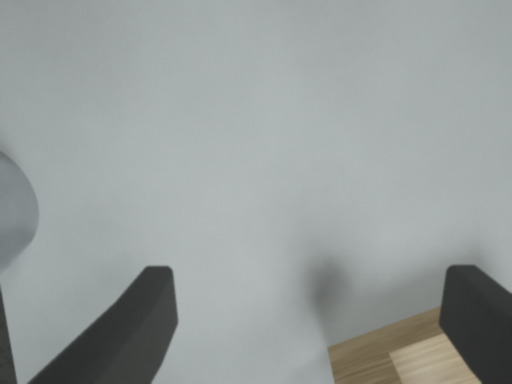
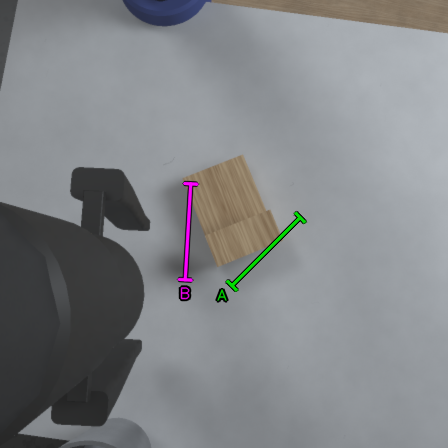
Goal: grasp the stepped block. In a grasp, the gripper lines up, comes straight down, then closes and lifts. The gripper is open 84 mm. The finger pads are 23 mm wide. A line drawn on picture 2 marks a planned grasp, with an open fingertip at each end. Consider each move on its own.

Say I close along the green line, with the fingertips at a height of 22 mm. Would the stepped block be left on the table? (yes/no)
yes

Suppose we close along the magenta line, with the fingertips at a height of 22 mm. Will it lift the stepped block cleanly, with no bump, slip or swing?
No.

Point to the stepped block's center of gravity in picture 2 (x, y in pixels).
[234, 219]
